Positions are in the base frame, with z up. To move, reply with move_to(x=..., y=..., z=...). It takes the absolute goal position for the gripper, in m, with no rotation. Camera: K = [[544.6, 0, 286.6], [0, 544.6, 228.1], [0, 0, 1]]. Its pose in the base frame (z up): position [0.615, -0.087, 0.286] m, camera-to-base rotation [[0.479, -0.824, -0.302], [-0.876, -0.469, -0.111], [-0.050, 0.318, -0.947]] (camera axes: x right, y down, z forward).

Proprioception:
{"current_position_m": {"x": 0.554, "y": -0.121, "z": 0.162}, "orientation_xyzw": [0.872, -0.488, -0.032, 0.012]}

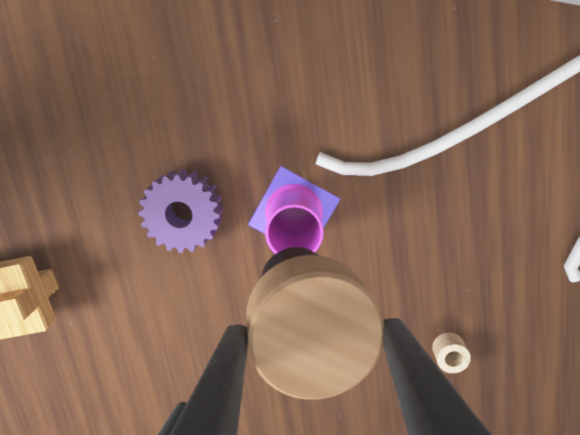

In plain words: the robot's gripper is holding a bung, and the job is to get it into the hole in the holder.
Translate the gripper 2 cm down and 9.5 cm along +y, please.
move_to(x=0.554, y=-0.026, z=0.142)
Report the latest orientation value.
[0.872, -0.488, -0.032, 0.012]
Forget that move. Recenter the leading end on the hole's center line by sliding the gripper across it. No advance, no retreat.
move_to(x=0.549, y=-0.124, z=0.162)
